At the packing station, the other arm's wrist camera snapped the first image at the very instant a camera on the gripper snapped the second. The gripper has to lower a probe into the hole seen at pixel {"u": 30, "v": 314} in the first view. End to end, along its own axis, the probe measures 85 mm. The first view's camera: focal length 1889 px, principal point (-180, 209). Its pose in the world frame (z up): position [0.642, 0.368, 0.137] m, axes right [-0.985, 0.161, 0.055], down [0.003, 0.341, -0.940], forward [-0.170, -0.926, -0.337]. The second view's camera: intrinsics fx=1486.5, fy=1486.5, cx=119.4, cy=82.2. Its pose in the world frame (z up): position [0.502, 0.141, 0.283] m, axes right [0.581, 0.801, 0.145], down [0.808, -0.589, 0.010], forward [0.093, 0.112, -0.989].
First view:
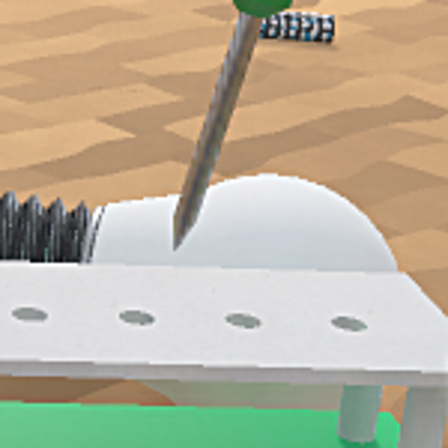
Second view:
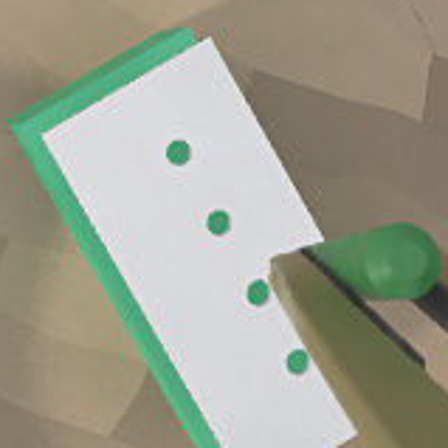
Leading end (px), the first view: (174, 250)
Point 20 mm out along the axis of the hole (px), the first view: (46, 157)
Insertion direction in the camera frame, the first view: [-0.06, 0.94, 0.34]
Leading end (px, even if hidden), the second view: (272, 280)
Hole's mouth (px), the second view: (298, 362)
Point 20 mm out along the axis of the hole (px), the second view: (334, 388)
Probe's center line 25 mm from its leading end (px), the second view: (300, 275)
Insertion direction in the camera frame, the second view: [-0.14, -0.01, 0.99]
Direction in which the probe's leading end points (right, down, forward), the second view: [-0.06, 0.15, 0.99]
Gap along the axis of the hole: 9 mm
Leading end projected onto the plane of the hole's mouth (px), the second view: (257, 271)
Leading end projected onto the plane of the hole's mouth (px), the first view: (165, 323)
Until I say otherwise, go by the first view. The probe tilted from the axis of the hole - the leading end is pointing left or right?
Left
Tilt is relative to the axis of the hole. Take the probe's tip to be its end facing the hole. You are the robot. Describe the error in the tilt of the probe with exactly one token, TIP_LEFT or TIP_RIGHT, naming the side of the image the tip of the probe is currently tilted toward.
TIP_LEFT
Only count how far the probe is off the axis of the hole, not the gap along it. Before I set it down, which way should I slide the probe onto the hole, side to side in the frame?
Left
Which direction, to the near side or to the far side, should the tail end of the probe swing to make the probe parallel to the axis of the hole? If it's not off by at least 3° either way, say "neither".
neither
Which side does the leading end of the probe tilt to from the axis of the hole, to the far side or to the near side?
Near side
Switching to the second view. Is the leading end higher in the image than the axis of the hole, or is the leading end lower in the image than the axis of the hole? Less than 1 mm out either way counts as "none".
Higher
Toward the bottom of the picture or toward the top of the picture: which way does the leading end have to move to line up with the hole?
Down
